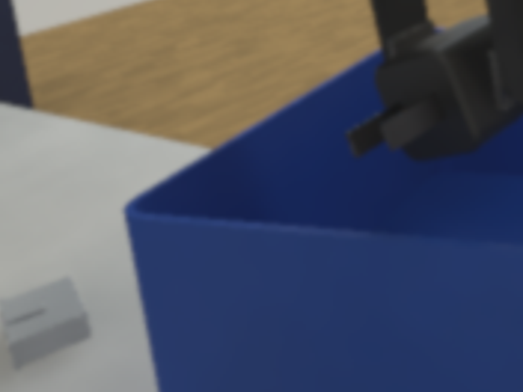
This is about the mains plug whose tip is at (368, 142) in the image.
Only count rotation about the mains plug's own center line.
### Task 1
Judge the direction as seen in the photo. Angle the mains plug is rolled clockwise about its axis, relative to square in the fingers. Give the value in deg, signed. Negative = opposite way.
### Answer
-18
